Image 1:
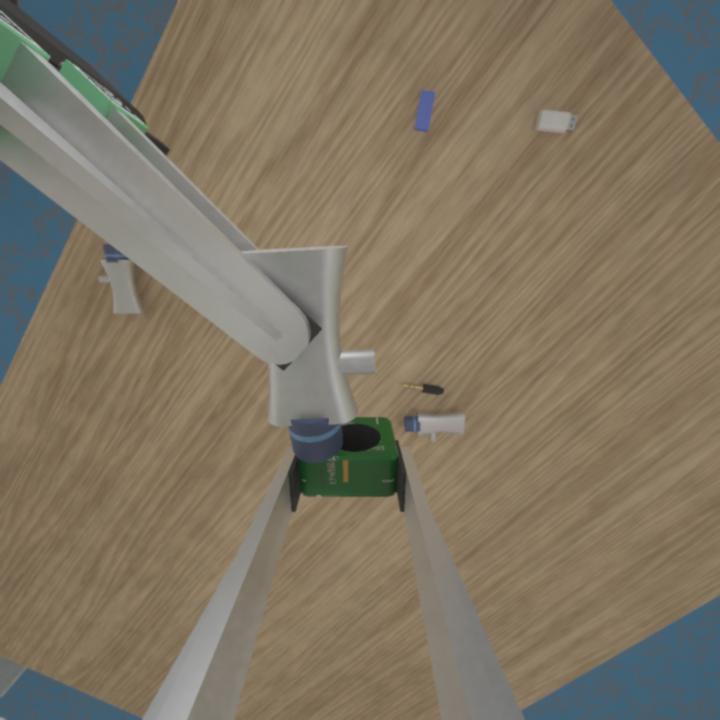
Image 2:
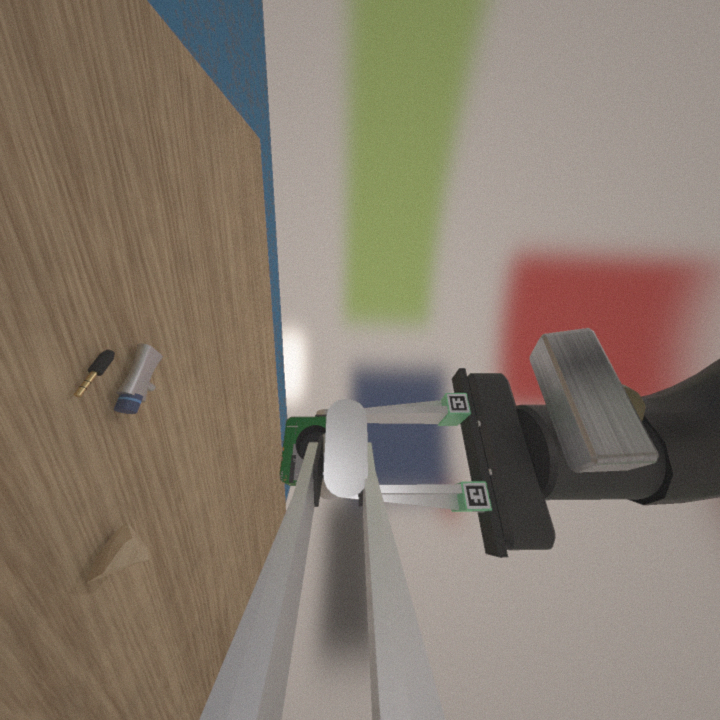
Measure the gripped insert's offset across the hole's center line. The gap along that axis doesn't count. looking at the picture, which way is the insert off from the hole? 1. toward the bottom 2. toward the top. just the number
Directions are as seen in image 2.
1
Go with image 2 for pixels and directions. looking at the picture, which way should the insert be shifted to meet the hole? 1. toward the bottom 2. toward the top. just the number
2
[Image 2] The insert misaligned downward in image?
Yes
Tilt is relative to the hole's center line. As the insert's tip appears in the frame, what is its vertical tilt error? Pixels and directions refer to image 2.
Tip tilted up
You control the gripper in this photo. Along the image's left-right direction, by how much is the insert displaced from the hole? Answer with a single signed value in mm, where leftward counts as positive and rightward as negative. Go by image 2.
-10.8 mm
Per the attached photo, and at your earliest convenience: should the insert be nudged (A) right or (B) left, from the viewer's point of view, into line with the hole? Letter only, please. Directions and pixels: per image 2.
B
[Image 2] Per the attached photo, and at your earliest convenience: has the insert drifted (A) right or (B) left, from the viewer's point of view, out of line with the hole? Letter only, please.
A
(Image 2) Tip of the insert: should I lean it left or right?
Right.
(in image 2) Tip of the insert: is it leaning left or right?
Left.
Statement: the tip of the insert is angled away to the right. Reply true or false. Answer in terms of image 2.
false
